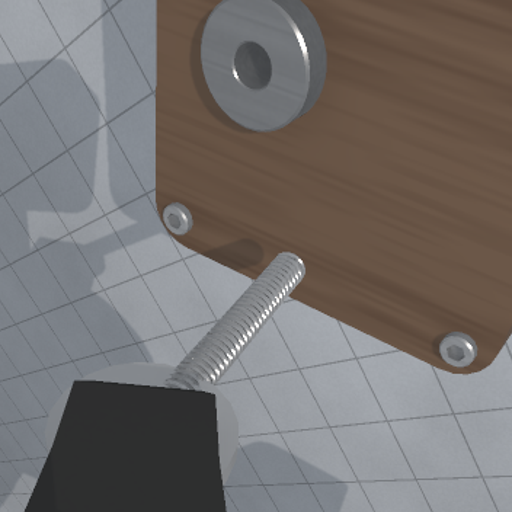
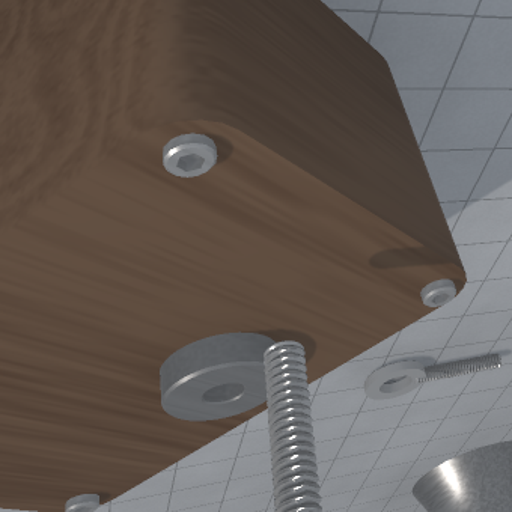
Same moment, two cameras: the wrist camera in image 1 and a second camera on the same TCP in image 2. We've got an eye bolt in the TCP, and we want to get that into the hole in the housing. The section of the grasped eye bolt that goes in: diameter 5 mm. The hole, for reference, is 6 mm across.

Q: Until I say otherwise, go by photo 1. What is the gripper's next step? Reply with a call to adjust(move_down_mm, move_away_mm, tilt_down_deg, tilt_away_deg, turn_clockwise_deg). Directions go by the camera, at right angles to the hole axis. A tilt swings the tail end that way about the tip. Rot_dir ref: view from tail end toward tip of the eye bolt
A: adjust(-24.9, -6.6, -5, 5, 0)
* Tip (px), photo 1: [290, 266]
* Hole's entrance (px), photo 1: [251, 66]
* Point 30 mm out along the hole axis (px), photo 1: [100, 144]
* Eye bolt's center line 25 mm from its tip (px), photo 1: [203, 367]
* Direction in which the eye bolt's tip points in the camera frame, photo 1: [0.45, -0.61, 0.65]
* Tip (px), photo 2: [283, 351]
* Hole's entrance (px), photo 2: [224, 394]
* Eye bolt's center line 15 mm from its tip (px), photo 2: [295, 479]
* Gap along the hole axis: 7.4 mm
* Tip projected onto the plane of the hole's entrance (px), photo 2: [274, 296]
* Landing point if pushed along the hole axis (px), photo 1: [316, 244]

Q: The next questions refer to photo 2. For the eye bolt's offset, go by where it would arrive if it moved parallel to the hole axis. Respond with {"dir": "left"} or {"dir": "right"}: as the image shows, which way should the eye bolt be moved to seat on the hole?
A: {"dir": "left"}
